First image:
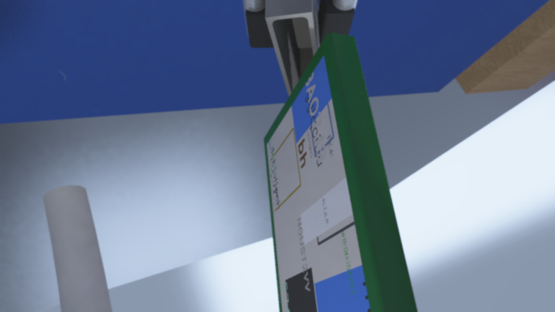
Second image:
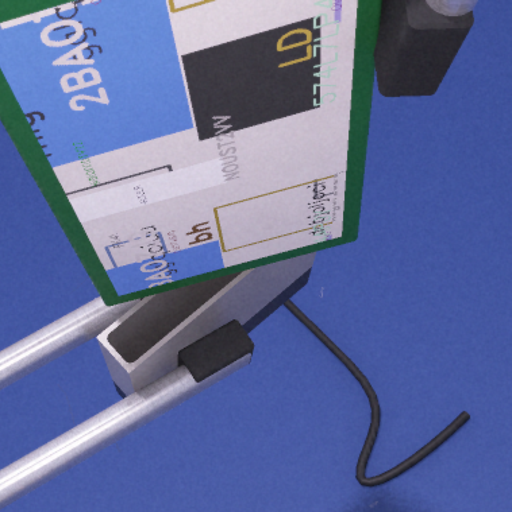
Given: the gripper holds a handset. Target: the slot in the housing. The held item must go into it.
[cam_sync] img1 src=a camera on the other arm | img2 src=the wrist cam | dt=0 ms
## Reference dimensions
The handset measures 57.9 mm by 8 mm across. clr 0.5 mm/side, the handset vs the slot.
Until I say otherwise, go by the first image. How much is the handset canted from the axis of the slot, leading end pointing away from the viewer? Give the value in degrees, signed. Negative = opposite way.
4

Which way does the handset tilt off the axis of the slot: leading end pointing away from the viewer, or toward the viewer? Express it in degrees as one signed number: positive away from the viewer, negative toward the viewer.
4

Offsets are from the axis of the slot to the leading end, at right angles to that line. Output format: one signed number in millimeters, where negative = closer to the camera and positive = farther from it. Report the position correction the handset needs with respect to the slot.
-2.5

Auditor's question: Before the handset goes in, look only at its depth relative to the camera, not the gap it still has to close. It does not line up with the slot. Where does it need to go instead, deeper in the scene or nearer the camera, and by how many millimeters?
Nearer the camera, 2.5 mm

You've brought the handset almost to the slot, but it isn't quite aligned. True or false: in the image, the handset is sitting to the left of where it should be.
True

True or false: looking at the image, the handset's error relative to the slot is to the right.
False

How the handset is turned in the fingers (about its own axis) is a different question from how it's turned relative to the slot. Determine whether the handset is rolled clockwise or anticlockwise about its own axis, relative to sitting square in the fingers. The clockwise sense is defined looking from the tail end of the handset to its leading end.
anticlockwise

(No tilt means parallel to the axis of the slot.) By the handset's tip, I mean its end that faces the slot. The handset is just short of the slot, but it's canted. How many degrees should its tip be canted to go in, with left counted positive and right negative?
-6°

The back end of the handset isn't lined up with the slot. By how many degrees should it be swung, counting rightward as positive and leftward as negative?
-6°

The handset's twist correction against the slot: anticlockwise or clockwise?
The twist correction is anticlockwise.

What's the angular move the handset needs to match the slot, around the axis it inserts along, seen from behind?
28 degrees counterclockwise
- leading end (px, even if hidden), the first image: (300, 95)
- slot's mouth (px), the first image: (302, 81)
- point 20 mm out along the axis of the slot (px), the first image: (304, 140)
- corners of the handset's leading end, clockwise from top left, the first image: (329, 32), (350, 35), (281, 137), (266, 136)
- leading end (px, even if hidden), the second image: (226, 260)
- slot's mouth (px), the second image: (215, 270)
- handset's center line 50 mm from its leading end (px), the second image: (199, 131)
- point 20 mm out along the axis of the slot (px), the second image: (216, 231)
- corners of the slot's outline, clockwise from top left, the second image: (103, 337), (295, 180), (322, 205), (129, 365)
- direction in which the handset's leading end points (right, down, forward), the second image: [0.18, 0.36, 0.92]
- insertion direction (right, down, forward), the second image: [0.06, 0.32, 0.94]
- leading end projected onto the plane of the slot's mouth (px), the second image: (226, 266)
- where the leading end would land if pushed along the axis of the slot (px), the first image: (300, 85)
